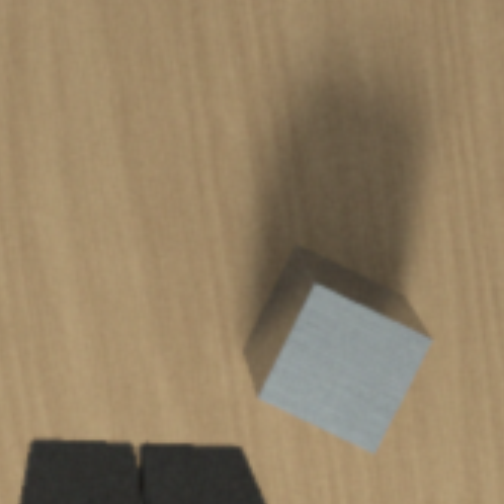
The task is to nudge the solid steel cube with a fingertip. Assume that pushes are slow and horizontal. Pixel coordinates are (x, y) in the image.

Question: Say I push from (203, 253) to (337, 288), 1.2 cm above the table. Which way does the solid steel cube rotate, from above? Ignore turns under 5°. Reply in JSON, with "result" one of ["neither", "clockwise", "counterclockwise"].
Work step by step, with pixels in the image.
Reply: In the image, it goes mostly right.
The center of mass is at (333, 345).
The push's line passes above the center of mass.
Pushing right, above the center of mass, turns it clockwise.
Answer: {"result": "clockwise"}
